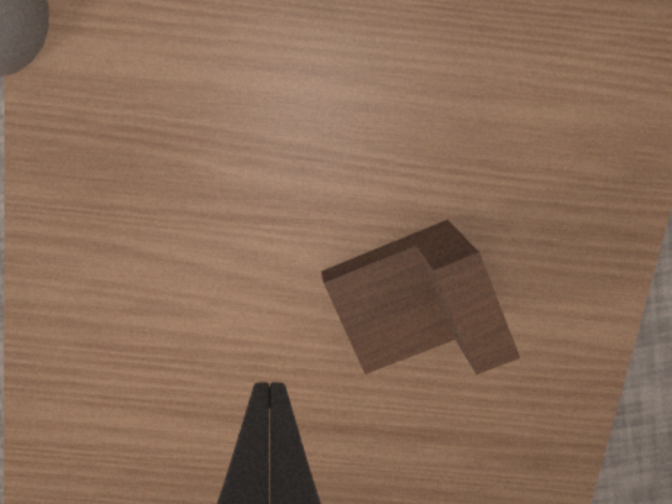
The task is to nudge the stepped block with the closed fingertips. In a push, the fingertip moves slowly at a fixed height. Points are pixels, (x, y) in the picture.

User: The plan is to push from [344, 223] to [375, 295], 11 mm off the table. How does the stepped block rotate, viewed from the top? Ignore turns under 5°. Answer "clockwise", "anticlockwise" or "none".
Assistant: anticlockwise
